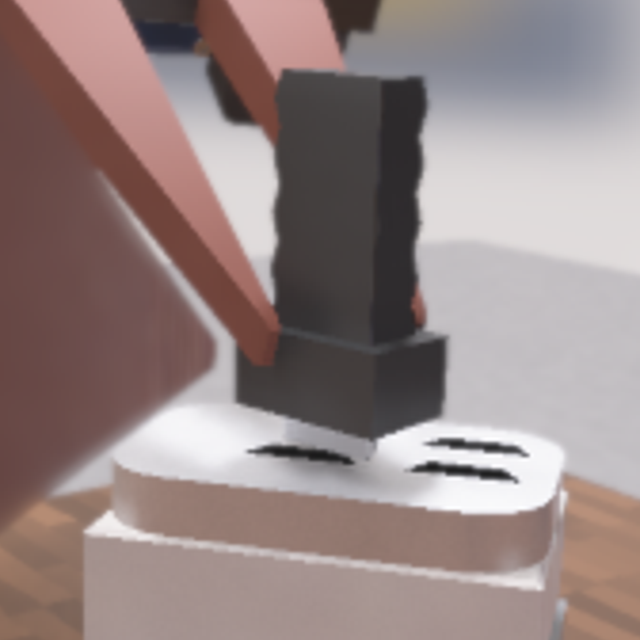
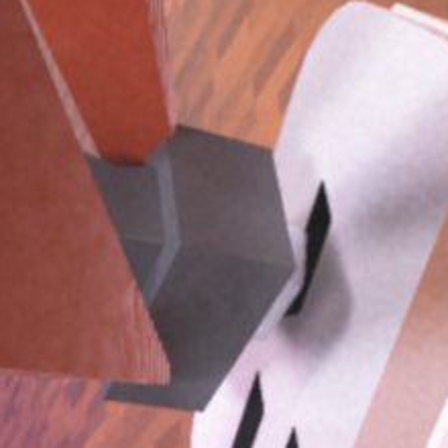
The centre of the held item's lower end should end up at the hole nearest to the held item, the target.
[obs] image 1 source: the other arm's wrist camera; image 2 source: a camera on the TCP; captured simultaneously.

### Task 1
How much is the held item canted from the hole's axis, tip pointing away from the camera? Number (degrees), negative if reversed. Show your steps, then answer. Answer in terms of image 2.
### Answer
If it were straight, the held item would be seen about 65° from end-on
It's seen about 66° from end-on
Its tail end leans 66 - 65 = 1° further from the camera, so its tip points nearer to the camera
Answer: -1
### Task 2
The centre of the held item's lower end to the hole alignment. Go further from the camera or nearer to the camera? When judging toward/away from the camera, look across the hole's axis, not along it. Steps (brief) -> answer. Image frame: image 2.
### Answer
Image 2: tip at [279, 295], hole at [306, 258]
Image 1: tip at [336, 445], hole at [303, 453]
Let g be the gap along the axis, d the offset away from image 2's camera, and s the offset downward in image 2
s ≈ 5.3 mm
In image 2 it looks 2.5 mm out along the axis: 0.9 g + 0.43 d - 0.01 s = 2.5
In image 1 it looks 1.4 mm out along the axis: 0.96 g - 0.29 d + 0.02 s = 1.4
Solving: g = 1.9 mm, d = 1.9 mm
Answer: nearer
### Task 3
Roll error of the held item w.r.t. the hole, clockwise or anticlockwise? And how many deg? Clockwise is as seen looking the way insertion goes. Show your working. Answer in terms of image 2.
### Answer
Across its tip, its midline runs from [276, 277] to [283, 314]
Matched to the hole, that would run from [272, 286] to [287, 305]
So it's rolled about 26° clockwise
Answer: 26° clockwise
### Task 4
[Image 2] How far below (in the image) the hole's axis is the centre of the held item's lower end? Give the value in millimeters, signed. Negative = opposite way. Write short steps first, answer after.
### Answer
Tip at [279, 295], hole at [306, 258]
Gap along the axis ≈ 1.9 mm
Pushed straight in, it lands at [292, 298]
Its miss has a component of 42.0 px toward the bottom of the picture
Scale that way ≈ 7.93 px/mm
Offset = 42.0 / 7.93 = 5.3 mm
Answer: 5.3
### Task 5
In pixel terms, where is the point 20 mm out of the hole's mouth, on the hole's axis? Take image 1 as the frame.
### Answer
[308, 335]
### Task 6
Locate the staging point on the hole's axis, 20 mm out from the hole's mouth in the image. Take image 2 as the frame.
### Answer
[157, 226]
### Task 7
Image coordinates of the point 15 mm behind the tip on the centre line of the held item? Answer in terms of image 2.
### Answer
[169, 274]
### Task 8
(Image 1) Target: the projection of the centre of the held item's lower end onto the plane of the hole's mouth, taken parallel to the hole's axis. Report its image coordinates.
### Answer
[336, 456]
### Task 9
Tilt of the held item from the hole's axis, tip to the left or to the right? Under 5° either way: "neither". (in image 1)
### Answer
neither
